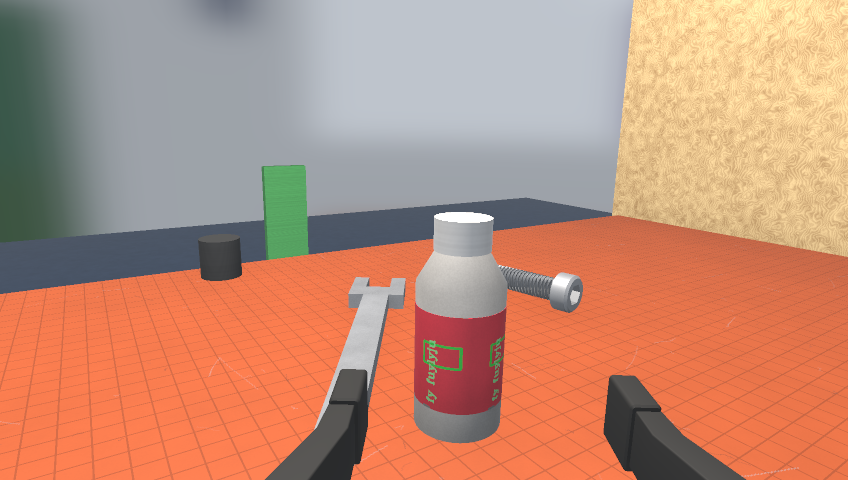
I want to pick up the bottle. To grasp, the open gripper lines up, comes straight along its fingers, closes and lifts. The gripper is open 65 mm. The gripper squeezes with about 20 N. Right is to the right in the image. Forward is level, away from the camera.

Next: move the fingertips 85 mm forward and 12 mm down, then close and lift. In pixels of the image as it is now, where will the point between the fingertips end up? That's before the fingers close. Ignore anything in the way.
[461, 325]

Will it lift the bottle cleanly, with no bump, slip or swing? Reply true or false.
false

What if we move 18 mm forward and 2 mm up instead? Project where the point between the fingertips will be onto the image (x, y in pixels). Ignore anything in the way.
[480, 364]

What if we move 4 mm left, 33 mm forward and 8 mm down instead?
[461, 371]

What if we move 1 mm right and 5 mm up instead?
[490, 384]
